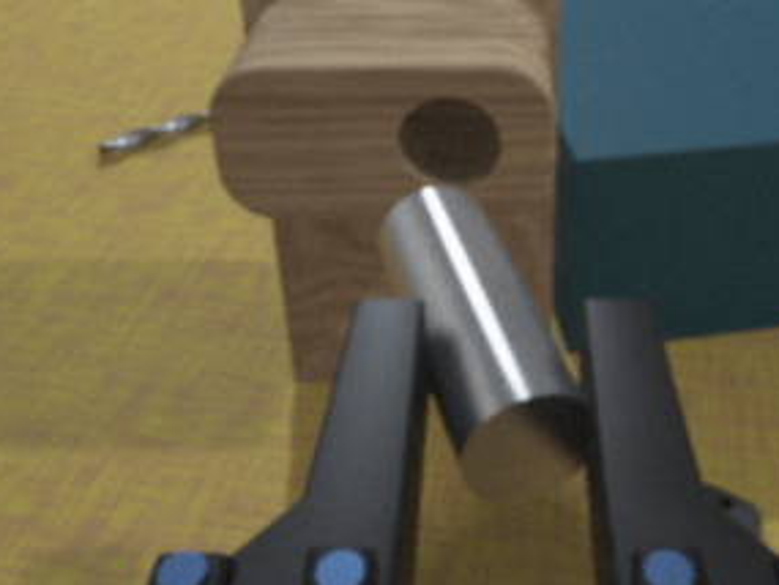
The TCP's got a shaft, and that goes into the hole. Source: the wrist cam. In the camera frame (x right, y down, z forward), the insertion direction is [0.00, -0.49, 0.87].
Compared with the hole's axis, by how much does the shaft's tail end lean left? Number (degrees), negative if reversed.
-18
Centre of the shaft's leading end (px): (432, 234)

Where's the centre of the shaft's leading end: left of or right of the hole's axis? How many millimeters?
Left, 1 mm
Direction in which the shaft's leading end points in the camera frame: [-0.31, -0.48, 0.82]
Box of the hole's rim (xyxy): [396, 97, 501, 188]
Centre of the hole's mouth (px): (449, 144)

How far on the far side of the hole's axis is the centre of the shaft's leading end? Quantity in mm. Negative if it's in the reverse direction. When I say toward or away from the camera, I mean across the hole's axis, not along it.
-1
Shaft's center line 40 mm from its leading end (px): (509, 403)
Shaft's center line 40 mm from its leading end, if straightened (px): (413, 411)
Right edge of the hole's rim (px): (501, 150)
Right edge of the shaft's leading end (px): (484, 230)
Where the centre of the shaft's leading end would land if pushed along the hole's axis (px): (443, 140)
